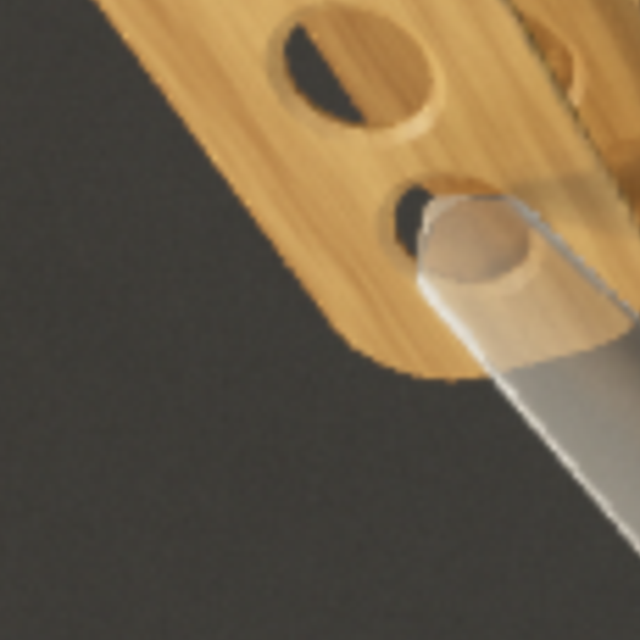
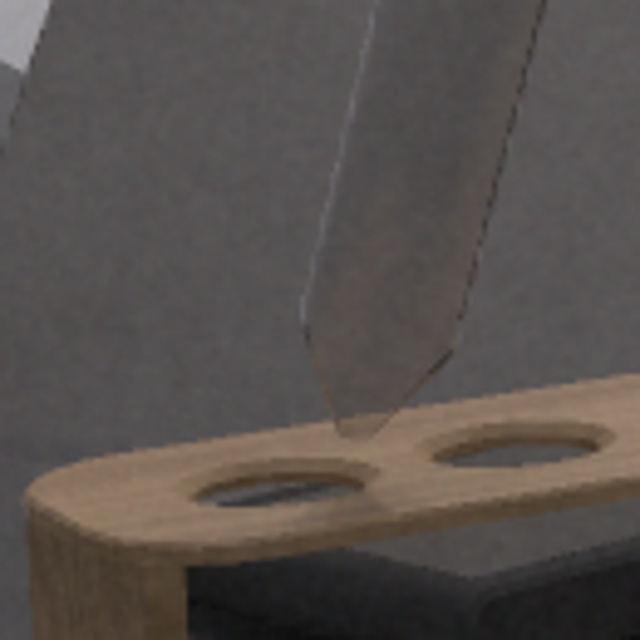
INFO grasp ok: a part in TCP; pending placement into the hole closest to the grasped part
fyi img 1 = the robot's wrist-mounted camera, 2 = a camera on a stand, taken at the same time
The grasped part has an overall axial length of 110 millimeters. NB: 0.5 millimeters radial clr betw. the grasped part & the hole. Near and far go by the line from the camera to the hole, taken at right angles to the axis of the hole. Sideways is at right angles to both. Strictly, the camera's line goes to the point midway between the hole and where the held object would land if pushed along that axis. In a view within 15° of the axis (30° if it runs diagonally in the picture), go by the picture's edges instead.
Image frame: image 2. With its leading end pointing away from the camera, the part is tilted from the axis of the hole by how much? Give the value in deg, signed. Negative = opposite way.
32.6
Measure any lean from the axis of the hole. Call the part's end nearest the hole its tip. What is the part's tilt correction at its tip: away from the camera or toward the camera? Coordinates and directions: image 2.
The tip needs 32.6° toward the camera.
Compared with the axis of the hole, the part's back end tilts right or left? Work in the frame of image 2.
right
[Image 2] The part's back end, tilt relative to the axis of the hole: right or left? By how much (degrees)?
right, 11.9 degrees
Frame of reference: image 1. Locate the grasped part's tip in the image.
x=440, y=211
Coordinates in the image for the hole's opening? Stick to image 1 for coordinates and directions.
x=460, y=237
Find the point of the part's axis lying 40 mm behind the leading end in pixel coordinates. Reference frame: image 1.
x=617, y=403
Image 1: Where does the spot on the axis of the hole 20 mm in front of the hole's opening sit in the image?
x=418, y=382
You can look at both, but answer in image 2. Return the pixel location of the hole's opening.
x=277, y=481
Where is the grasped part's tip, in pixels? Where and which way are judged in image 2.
x=354, y=427
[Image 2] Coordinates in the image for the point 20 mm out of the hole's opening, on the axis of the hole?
x=264, y=221
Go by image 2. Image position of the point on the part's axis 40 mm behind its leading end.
x=452, y=35
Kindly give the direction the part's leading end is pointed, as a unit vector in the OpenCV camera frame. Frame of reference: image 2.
[-0.28, 0.79, 0.55]
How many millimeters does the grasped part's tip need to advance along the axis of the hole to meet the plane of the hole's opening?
3.7 mm
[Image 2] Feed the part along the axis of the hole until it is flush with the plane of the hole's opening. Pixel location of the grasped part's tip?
x=357, y=474
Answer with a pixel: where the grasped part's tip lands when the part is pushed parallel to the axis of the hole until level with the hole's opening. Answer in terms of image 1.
x=448, y=186
